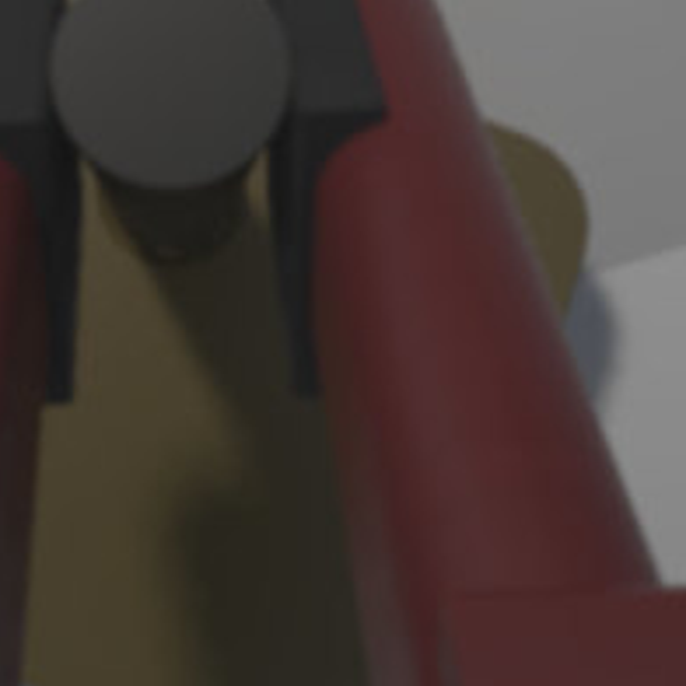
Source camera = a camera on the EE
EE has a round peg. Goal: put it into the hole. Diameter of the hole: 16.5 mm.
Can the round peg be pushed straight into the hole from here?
Yes. It's lined up and straight, so push it straight in.
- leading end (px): (172, 187)
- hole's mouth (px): (171, 189)
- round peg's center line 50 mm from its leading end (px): (171, 138)
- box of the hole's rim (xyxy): [109, 126, 234, 253]
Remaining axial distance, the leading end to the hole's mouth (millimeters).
Can't tell exactly from nearly end-on: about 0 to 15 mm. A look from the side would settle it.
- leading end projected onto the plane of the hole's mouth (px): (172, 188)
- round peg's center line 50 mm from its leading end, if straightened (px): (169, 137)
